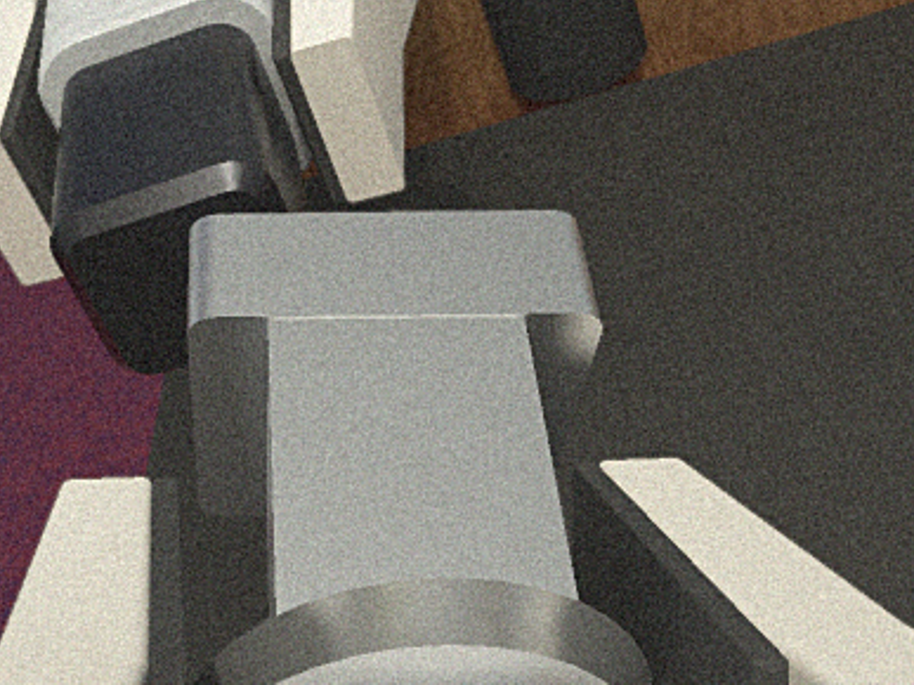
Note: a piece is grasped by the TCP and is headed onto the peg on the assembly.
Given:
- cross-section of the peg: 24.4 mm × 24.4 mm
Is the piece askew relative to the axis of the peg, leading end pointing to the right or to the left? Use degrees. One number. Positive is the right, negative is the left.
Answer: 5

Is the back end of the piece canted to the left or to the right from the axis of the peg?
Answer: Left

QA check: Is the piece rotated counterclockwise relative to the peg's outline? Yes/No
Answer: No

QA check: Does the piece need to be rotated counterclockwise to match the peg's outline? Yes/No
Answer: Yes

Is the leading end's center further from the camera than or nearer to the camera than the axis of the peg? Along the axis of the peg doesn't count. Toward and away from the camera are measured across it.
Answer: Nearer

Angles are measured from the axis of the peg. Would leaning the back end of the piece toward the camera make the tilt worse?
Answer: No

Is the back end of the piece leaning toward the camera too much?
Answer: No

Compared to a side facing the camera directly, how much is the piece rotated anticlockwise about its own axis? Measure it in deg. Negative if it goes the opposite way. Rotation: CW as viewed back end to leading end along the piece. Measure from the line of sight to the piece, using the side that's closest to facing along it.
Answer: -7

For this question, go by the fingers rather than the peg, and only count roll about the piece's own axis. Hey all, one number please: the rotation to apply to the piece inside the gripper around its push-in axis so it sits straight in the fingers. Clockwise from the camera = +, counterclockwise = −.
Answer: 2°

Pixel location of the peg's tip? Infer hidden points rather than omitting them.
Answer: [190, 287]

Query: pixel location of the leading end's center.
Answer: [372, 323]

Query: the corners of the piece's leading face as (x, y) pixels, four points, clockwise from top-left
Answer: [188, 212], [581, 207], [523, 415], [201, 418]

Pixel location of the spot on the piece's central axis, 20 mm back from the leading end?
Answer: [391, 529]

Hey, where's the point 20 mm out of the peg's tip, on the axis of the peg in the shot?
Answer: [198, 432]

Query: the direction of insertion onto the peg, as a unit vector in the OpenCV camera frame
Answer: [-0.06, -0.56, 0.83]

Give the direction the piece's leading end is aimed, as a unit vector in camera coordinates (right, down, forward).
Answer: [0.00, -0.72, 0.69]

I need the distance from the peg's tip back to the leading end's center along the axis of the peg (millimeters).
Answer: 14.6 mm

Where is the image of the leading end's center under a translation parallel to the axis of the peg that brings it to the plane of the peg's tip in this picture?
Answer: [350, 224]

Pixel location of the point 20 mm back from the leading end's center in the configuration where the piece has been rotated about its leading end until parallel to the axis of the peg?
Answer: [411, 497]

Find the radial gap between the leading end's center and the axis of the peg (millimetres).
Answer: 17.8 mm
